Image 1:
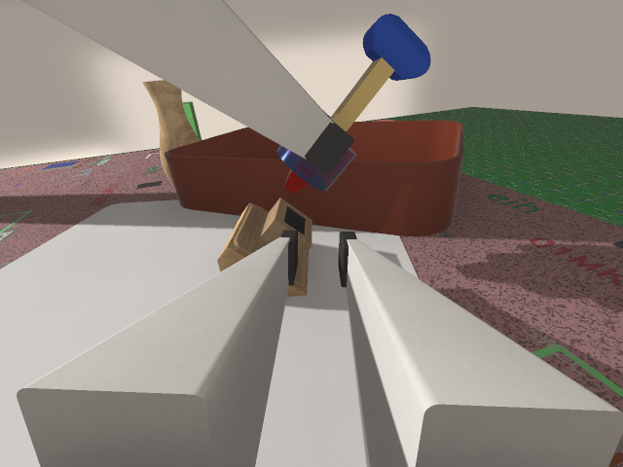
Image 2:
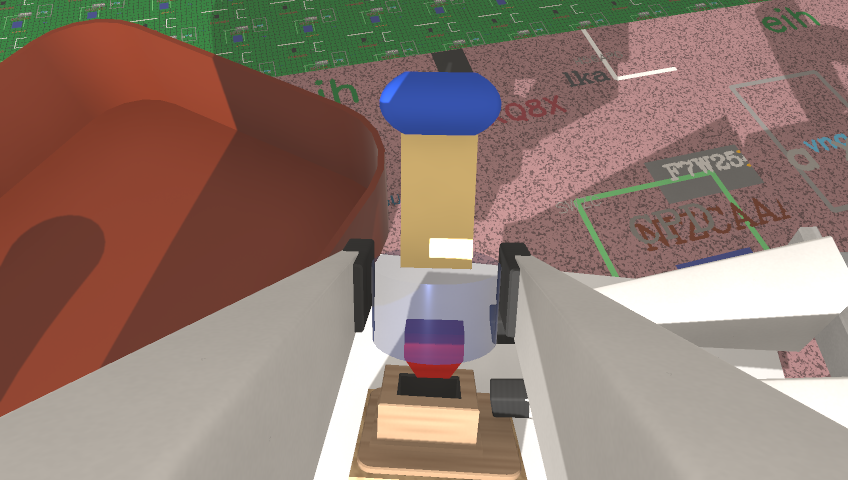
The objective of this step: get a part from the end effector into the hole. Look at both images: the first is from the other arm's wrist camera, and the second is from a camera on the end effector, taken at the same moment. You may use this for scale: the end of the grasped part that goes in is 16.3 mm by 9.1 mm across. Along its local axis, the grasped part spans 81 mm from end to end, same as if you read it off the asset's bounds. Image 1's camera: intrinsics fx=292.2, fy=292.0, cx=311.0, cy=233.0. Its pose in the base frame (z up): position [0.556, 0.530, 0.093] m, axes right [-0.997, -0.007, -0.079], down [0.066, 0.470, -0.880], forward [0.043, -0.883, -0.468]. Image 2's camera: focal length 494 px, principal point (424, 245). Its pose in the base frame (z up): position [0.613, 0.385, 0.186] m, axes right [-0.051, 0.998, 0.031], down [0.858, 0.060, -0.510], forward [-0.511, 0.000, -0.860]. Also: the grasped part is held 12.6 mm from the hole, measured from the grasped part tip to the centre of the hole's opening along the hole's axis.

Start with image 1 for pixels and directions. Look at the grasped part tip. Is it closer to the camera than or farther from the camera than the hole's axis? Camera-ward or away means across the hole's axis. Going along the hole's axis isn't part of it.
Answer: Closer
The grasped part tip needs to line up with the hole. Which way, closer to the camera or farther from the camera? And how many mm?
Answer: Farther, 3 mm
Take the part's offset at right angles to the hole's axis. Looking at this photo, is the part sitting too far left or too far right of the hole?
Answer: It's sitting too far left.
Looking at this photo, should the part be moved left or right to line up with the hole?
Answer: It should be moved right.
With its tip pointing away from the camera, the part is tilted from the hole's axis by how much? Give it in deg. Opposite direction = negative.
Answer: -2
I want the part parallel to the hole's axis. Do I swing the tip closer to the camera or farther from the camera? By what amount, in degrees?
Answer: Farther, 2°
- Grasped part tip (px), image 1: (289, 187)
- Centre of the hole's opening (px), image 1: (295, 220)
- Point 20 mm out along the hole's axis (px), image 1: (318, 192)
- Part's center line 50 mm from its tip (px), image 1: (355, 101)
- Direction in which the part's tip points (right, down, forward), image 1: [-0.61, 0.71, 0.34]
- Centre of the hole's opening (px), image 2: (429, 385)
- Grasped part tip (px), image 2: (433, 373)
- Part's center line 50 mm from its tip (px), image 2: (437, 202)
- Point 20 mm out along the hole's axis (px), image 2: (433, 328)
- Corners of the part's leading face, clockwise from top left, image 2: (417, 367), (449, 368), (449, 378), (417, 377)
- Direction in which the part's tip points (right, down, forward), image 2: [-0.02, 0.96, 0.29]
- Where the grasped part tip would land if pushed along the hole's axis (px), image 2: (430, 410)
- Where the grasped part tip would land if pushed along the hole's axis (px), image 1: (274, 206)
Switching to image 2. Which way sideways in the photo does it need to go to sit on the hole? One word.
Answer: left
